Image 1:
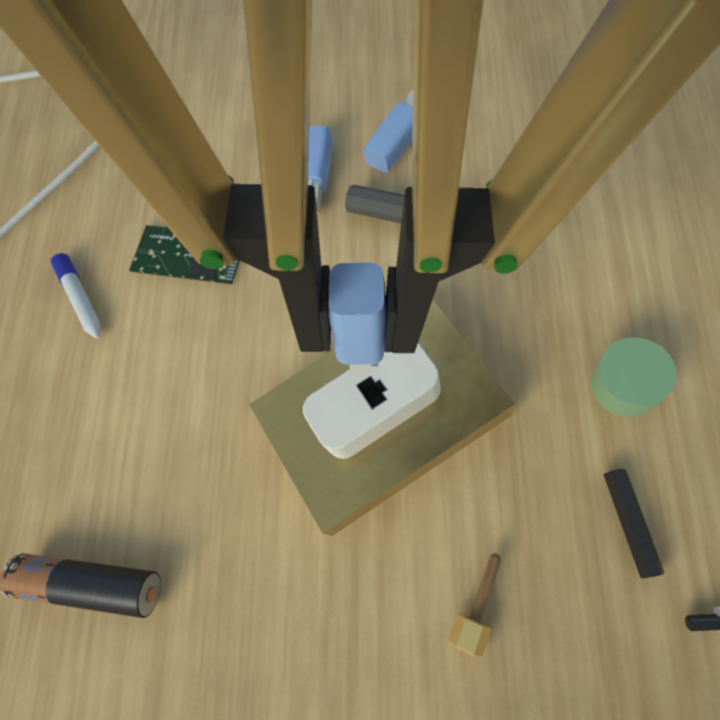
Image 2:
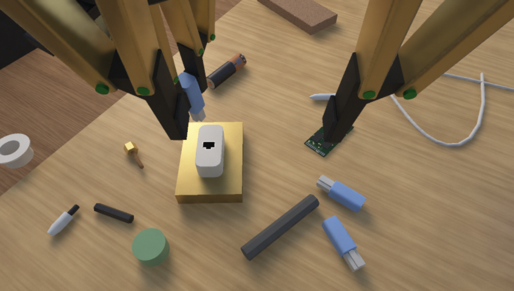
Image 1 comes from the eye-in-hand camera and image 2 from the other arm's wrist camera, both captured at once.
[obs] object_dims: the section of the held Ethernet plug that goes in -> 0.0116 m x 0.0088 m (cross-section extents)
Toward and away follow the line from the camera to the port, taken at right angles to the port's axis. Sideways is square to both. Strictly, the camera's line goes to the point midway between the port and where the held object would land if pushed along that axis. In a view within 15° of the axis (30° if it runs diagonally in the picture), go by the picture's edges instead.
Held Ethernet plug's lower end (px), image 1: [361, 359]
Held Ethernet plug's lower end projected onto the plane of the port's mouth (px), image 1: [379, 397]
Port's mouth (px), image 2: [208, 144]
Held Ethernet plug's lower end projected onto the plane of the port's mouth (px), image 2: [205, 145]
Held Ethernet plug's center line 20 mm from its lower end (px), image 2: [193, 102]
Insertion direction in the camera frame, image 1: [0.17, 0.34, 0.92]
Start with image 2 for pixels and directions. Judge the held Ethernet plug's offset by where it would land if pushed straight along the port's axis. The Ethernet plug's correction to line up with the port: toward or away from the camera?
Away
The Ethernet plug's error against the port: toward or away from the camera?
Toward
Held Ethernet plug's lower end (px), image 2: [198, 116]
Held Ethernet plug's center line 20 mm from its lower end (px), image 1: [359, 334]
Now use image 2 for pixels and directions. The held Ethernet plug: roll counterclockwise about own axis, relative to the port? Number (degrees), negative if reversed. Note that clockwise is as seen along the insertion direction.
-32
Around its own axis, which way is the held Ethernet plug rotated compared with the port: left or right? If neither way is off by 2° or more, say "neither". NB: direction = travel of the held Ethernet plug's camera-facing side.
Left
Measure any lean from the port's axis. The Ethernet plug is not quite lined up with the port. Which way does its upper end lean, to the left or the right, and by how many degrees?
To the left, 5°
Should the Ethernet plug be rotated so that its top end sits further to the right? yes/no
yes
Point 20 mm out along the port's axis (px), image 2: [206, 131]
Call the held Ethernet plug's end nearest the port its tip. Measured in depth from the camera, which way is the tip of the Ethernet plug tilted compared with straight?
Away from the camera
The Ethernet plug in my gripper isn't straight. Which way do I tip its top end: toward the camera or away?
Away from the camera.
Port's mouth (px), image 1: [371, 392]
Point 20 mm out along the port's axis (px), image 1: [363, 376]
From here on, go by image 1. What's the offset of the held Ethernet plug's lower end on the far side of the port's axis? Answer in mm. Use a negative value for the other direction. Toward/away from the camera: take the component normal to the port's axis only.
-3.3
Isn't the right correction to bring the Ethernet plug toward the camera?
No
